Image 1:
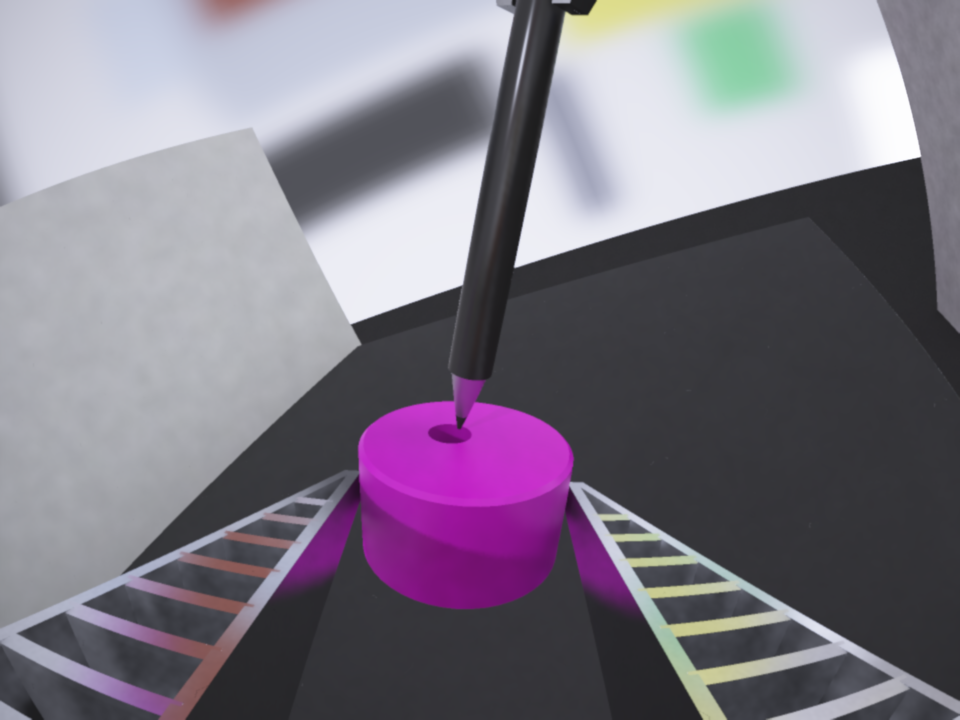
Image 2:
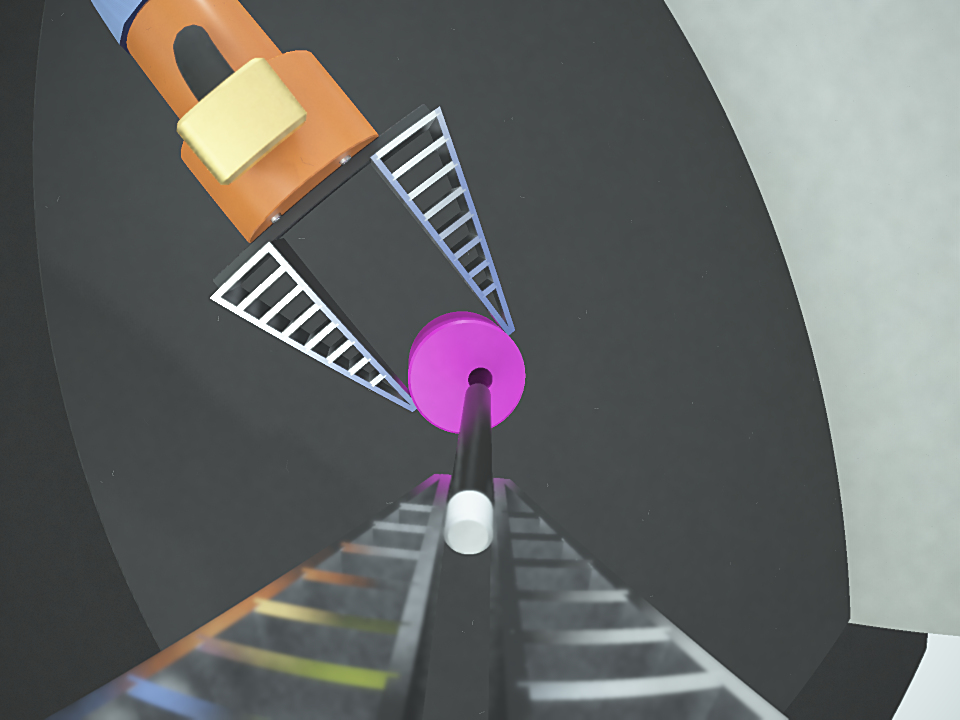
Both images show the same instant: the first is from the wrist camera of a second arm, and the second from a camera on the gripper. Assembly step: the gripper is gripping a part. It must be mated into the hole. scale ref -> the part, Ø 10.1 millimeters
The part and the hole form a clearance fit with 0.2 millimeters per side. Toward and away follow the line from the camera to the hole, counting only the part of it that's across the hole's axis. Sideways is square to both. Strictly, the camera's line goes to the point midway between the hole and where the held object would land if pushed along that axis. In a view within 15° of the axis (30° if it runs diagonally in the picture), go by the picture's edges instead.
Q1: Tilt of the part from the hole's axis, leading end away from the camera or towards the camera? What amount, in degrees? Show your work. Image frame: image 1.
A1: If it were straight, the part would be seen about 64° from end-on
It's seen about 59° from end-on
Its rear end leans 64 - 59 = 5° towards the camera, so its leading end points away from the camera
Answer: away, 5 degrees
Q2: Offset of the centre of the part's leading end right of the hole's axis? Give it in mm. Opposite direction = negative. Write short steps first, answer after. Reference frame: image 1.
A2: Leading end at (459, 428), hole at (449, 433)
Gap along the axis ≈ 0.9 mm
Pushed straight in, it lands at (458, 431)
Its miss has a component of 8.8 px right
Scale that way ≈ 4.16 px/mm
Offset = 8.8 / 4.16 = 2.1 mm
Answer: 2.1
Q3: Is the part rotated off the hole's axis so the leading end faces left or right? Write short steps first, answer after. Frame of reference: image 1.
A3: Leading end at (459, 428)
50 mm back along its center line: (499, 220)
If it were straight, that would be at (473, 215)
The difference has a component of 25.3 px right
At about 4.75 px/mm, that's 25.3 / 4.75 = 5.3 mm
Its rear end leans asin(5.3 / 50) = 6° that way, so its leading end points left
Answer: left
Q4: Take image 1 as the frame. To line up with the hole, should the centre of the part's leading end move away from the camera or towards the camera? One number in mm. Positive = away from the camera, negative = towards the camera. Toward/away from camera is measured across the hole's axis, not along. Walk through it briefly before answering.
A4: Image 1: leading end at (459, 428), hole at (449, 433)
Image 2: leading end at (478, 385), hole at (480, 379)
Let g be the gap along the axis, d the offset away from image 1's camera, and s the offset to the right in image 1
s ≈ 2.1 mm
In image 1 it looks 1.4 mm out along the axis: 0.9 g + 0.44 d = 1.4
In image 2 it looks 1.9 mm out along the axis: 0.28 g + 0.93 d + 0.22 s = 1.9
Solving: g = 0.9 mm, d = 1.3 mm
Answer: -1.3
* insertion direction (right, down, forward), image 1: [-0.07, 0.95, 0.31]
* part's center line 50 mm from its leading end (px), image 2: (475, 425)
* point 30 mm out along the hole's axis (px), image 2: (491, 400)
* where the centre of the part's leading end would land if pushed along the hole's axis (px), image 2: (478, 384)
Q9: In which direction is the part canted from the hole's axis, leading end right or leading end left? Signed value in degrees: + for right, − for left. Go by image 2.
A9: 7
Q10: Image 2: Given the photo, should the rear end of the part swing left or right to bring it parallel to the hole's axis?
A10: right
